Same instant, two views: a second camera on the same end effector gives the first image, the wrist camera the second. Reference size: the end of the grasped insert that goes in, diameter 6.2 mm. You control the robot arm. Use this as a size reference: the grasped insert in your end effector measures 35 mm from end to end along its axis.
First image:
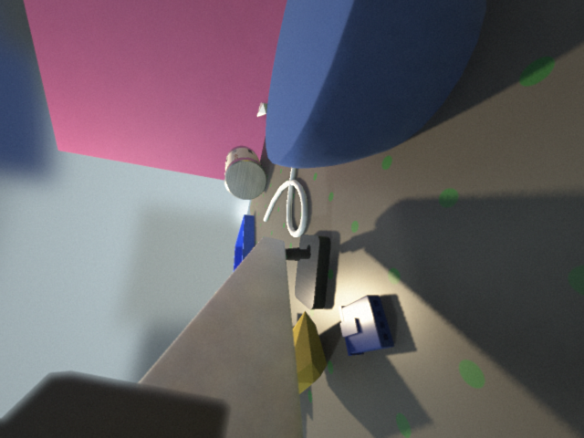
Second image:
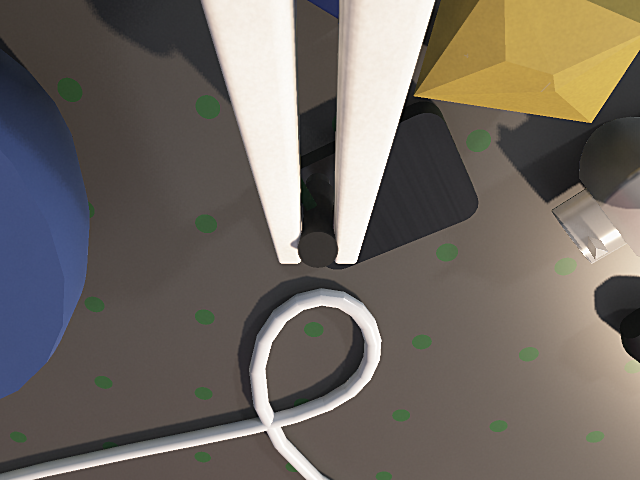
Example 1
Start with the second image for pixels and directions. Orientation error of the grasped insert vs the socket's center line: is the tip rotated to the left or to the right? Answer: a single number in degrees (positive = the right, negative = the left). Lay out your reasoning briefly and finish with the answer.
Tip at (317, 183)
30 mm back along its center line: (317, 237)
If it were straight, that would be at (312, 248)
The difference has a component of 5.1 px to the right
At about 4.71 px/mm, that's 5.1 / 4.71 = 1.1 mm
Its rear end leans asin(1.1 / 30) = 2° that way, so its tip points to the left
Final answer: -2

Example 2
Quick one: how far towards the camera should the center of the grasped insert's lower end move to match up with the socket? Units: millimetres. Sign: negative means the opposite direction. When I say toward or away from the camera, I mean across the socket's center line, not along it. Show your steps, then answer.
The second image: tip at (317, 183), socket at (331, 213)
The first image: tip at (308, 254), socket at (308, 249)
Let g be the gap along the axis, d the offset away from the second image's camera, and s the offset to the right in the second image
s ≈ -4.1 mm
In the second image it looks -7.5 mm out along the axis: 0.5 g + 0.87 d + 0.02 s = -7.5
In the first image it looks -0.4 mm out along the axis: 0.91 g + 0.34 d + 0.23 s = -0.4
Solving: g = 4.8 mm, d = -11.3 mm
Final answer: -11.3

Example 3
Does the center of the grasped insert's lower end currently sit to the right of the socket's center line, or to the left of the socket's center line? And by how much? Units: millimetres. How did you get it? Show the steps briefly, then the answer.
Tip at (317, 183), socket at (331, 213)
Gap along the axis ≈ 4.8 mm
Pushed straight in, it lands at (318, 175)
Its miss has a component of 15.3 px to the left
Scale that way ≈ 3.73 px/mm
Offset = 15.3 / 3.73 = 4.1 mm
Final answer: 4.1 mm left

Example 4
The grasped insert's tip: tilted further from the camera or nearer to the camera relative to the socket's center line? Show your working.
If it were straight, the grasped insert would be seen about 27° from end-on
It's seen about 22° from end-on
Its rear end leans 27 - 22 = 5° nearer to the camera, so its tip points further from the camera
Final answer: further

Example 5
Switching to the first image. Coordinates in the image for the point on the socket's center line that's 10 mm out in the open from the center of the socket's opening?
(295, 248)

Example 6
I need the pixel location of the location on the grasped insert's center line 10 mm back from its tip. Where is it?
(294, 254)

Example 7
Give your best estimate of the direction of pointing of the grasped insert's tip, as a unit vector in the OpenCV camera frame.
[0.91, 0.05, 0.40]

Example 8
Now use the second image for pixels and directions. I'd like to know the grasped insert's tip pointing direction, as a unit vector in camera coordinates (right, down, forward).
[0.00, -0.46, 0.89]

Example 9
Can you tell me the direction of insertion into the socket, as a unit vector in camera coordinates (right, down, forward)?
[0.04, -0.54, 0.84]

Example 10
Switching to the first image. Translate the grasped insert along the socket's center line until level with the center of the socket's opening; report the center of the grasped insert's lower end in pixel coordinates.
(315, 254)

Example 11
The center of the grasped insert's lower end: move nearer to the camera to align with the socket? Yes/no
no

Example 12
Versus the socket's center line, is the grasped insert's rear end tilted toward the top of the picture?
no
